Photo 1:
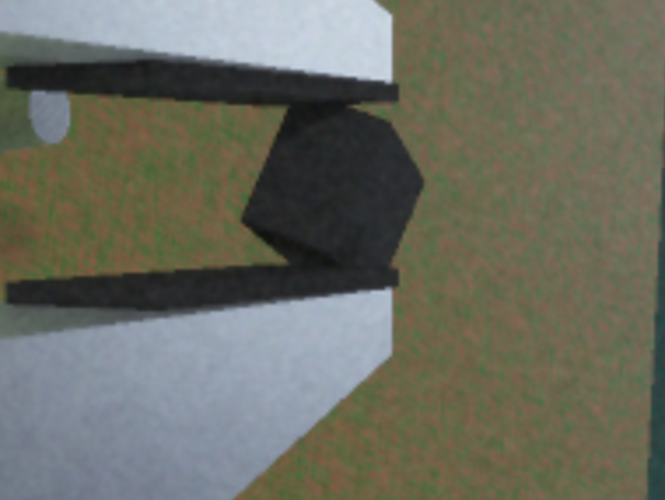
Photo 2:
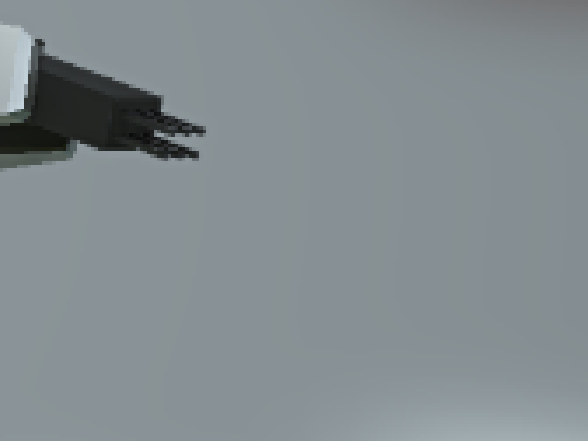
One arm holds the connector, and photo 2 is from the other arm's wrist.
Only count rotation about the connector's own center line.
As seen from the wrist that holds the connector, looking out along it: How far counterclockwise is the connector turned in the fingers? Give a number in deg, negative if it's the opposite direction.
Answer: -21
